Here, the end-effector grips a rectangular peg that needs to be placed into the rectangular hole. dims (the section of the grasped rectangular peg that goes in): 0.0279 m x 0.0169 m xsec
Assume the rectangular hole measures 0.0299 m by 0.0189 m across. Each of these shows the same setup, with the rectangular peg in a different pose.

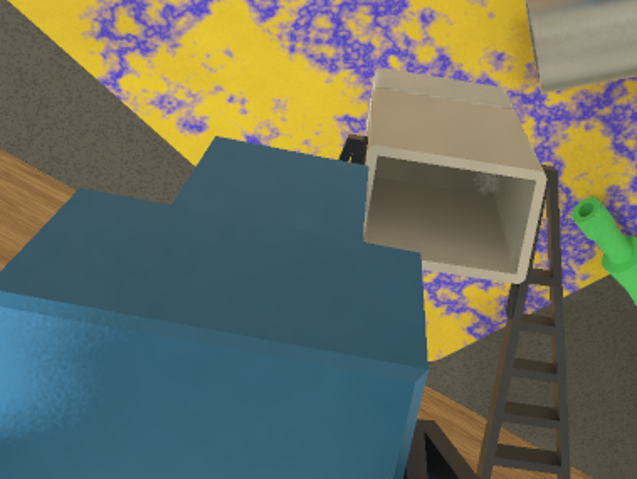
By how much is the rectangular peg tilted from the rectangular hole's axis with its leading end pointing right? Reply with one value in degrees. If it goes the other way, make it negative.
0
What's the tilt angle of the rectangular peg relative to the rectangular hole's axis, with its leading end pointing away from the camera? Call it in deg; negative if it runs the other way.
0
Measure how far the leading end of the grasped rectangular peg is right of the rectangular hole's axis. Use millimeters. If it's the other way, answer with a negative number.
-30.5
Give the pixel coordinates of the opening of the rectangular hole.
[448, 216]
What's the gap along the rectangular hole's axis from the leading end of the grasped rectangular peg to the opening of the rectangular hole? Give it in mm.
2.9 mm

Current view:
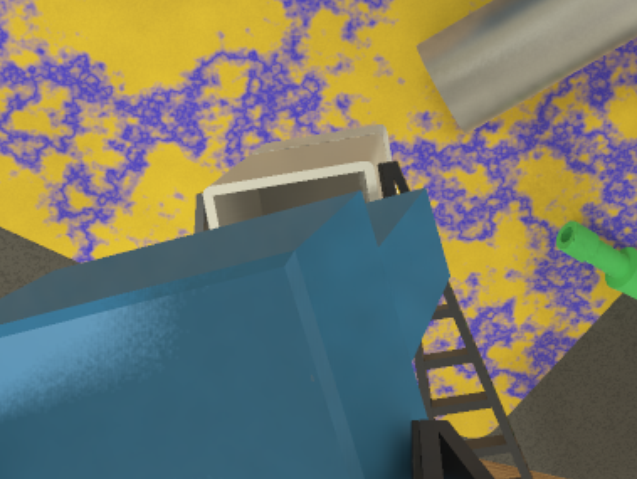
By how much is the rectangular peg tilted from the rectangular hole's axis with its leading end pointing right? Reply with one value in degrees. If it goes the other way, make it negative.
8
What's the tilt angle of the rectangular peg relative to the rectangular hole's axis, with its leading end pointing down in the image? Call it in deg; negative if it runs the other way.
-1
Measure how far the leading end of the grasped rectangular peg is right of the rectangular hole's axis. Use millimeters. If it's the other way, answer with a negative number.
14.1
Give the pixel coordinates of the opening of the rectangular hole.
[297, 230]
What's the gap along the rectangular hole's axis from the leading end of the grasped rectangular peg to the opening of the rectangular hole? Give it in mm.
Unclear when looking along the axis: probably 0 to 16 mm. A side view would settle it.

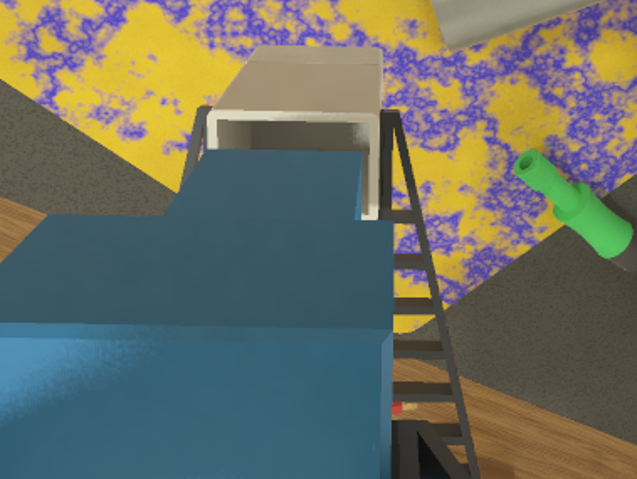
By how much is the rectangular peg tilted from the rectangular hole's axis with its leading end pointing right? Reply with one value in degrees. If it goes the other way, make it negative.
0
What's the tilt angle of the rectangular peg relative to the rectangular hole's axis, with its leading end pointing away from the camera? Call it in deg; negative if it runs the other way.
0
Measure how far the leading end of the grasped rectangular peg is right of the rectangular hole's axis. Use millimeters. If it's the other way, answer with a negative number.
0.0
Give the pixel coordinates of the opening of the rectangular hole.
[293, 167]
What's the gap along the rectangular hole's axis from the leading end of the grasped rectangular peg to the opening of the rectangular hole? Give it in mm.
17.9 mm
